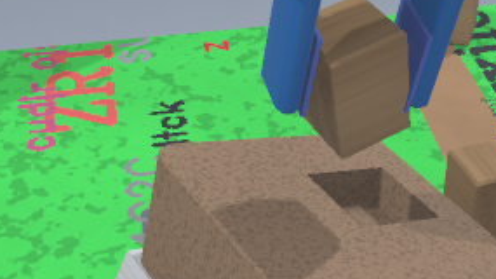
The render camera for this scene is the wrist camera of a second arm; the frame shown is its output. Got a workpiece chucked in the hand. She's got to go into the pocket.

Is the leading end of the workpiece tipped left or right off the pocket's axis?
Right

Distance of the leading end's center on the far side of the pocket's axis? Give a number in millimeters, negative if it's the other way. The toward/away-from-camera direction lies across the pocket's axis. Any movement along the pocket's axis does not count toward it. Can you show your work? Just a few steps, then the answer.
Leading end at (355, 123), pocket at (373, 195)
Gap along the axis ≈ 23.6 mm
Pushed straight in, it lands at (332, 204)
Its miss has a component of 21.0 px to the near side
Scale that way ≈ 1.73 px/mm
Offset = 21.0 / 1.73 = 12.1 mm
So: -12.1

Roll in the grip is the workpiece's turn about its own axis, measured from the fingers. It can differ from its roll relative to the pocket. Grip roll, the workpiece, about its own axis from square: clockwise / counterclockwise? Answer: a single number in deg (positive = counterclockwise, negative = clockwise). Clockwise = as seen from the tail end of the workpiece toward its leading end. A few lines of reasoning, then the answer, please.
Across its leading end, its midline runs from (325, 138) to (385, 109)
Square in the fingers, that would run from (321, 133) to (389, 114)
So it's rolled about 13° counterclockwise
So: 13

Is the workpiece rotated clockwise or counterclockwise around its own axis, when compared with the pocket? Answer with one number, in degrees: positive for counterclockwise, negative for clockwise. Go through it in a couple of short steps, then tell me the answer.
Across its leading end, its midline runs from (325, 138) to (385, 109)
Matched to the pocket, that would run from (325, 139) to (385, 109)
So it's rolled about 2° clockwise
So: -2

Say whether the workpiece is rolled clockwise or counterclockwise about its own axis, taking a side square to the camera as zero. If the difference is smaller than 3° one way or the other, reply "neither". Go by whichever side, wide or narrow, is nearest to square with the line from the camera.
Counterclockwise

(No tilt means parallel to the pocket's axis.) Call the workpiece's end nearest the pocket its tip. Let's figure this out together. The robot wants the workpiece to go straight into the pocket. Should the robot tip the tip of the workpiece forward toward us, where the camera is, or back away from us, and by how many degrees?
Forward toward us, 21 degrees.

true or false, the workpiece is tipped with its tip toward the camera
false

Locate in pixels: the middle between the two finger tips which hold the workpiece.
(344, 92)

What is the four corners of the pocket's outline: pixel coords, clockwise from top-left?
(306, 174), (382, 167), (439, 217), (362, 228)

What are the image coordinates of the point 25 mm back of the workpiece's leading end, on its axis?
(347, 39)

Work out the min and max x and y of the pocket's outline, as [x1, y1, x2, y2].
[306, 167, 439, 228]

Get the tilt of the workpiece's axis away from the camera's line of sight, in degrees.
49°

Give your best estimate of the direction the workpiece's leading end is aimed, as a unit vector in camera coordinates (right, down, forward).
[0.08, 0.62, 0.78]

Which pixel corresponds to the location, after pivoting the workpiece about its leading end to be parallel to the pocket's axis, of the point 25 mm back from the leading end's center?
(384, 27)
